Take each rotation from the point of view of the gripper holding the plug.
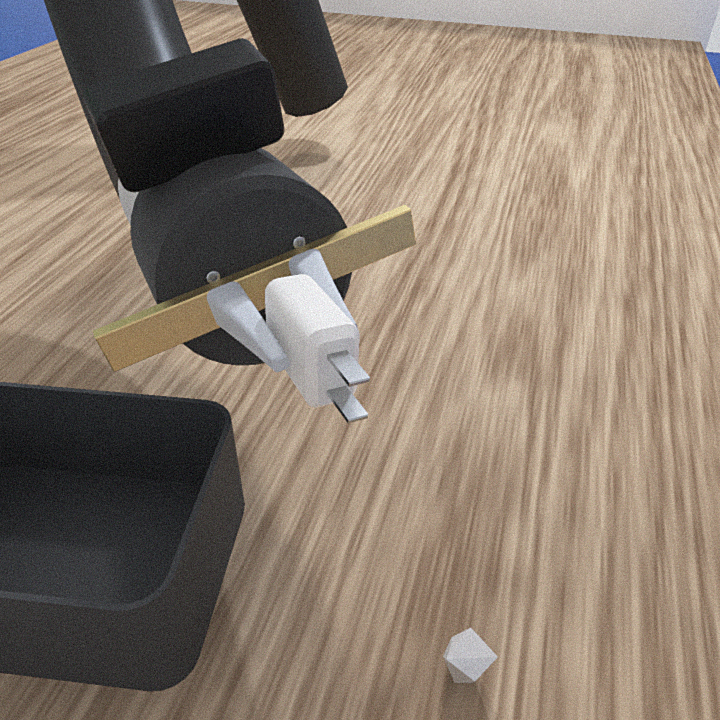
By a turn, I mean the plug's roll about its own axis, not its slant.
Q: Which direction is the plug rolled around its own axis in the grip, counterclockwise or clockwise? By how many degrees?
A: 13.9° counterclockwise
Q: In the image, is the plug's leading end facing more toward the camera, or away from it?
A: toward
